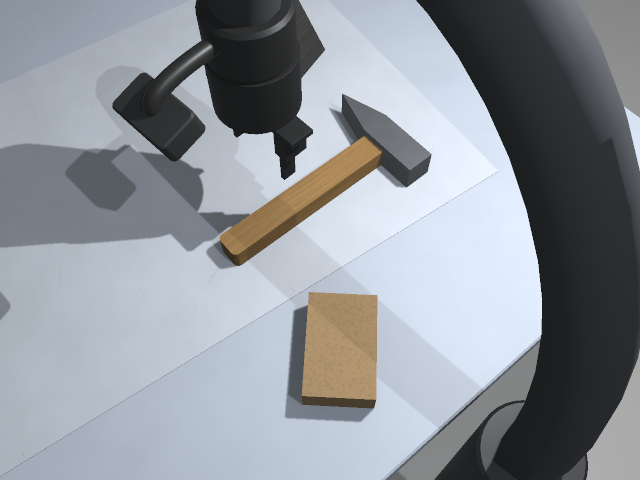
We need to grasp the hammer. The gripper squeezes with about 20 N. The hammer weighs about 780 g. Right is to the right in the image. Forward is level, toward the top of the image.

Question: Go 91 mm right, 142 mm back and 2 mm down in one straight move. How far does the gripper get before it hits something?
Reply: All the way
